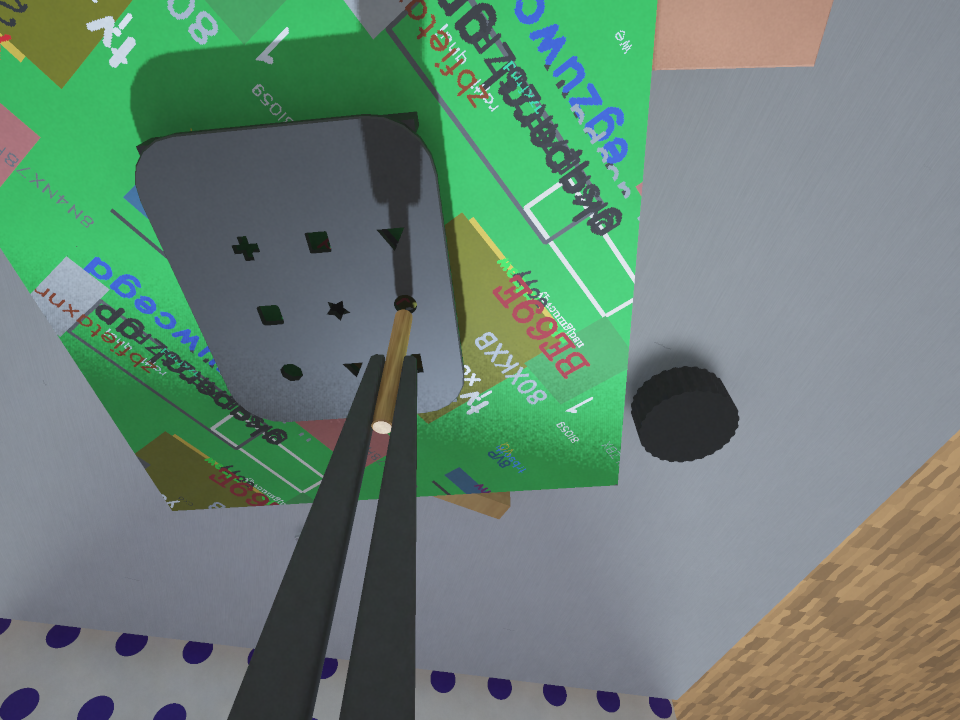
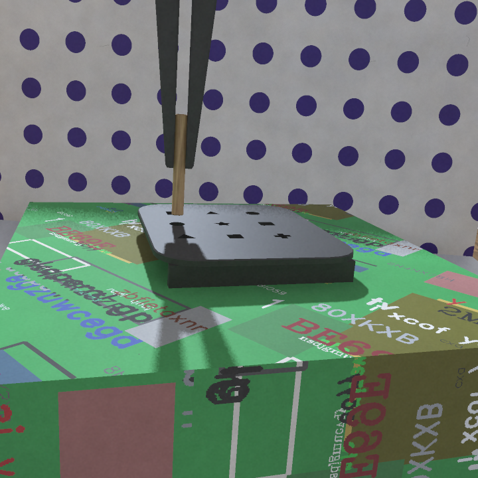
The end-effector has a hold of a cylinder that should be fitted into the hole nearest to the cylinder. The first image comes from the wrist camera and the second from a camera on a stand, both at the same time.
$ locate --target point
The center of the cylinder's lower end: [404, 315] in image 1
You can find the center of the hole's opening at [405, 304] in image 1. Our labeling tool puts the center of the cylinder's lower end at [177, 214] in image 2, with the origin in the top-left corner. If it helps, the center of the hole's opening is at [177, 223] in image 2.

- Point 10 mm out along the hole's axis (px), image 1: [400, 325]
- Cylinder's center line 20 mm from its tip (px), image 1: [393, 369]
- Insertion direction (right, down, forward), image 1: [0.00, -0.59, 0.81]
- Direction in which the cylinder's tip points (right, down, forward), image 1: [0.02, -0.67, 0.74]
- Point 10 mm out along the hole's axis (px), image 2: [177, 198]
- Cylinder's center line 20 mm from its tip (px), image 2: [179, 162]
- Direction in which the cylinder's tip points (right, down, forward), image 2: [-0.06, 0.99, 0.16]
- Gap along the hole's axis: 3.2 mm
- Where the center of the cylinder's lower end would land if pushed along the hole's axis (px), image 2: [177, 223]
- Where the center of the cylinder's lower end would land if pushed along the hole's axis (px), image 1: [405, 309]
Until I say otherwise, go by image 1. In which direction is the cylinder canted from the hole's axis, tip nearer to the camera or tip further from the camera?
Nearer
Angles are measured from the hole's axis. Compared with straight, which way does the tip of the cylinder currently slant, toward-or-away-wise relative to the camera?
Toward the camera
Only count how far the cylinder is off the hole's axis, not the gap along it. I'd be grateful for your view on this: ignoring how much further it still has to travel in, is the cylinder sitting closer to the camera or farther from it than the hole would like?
farther
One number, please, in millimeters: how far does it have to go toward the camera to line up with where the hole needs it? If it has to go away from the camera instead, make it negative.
+1.4 mm
